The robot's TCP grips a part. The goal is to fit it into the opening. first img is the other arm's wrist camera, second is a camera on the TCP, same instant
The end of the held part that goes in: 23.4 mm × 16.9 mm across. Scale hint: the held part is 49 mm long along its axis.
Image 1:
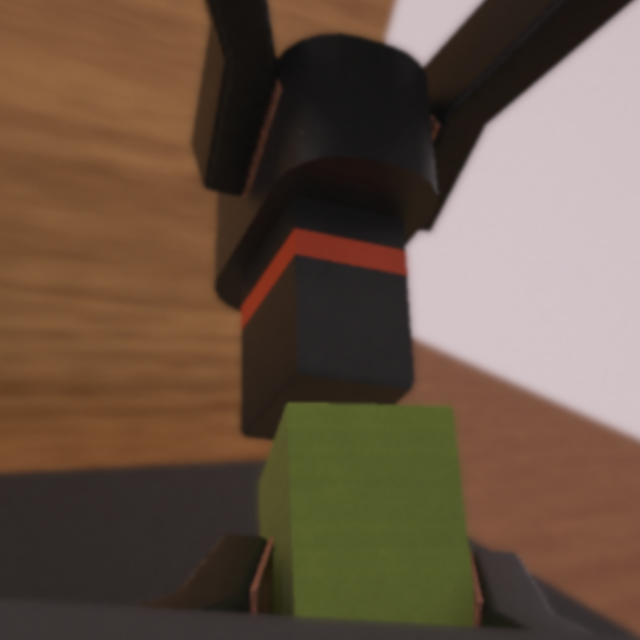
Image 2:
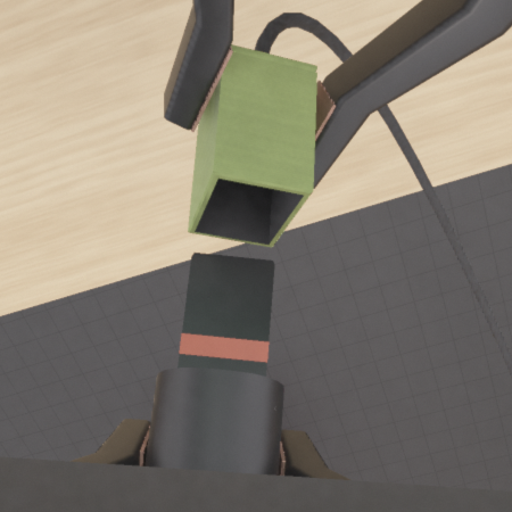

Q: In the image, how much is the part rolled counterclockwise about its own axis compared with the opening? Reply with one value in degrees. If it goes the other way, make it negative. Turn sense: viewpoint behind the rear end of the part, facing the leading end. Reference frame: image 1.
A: 12

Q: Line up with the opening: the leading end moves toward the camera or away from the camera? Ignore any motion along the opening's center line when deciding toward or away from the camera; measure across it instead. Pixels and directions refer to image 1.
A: Toward
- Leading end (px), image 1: (324, 414)
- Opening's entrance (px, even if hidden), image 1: (349, 445)
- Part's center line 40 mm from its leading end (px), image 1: (318, 179)
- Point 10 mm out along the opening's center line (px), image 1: (344, 373)
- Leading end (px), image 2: (231, 277)
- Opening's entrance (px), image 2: (245, 214)
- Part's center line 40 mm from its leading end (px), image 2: (212, 461)
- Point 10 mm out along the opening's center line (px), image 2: (242, 258)
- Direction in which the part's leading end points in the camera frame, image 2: [0.08, -0.94, 0.32]
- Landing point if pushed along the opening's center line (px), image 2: (234, 239)
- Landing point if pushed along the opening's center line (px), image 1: (328, 478)
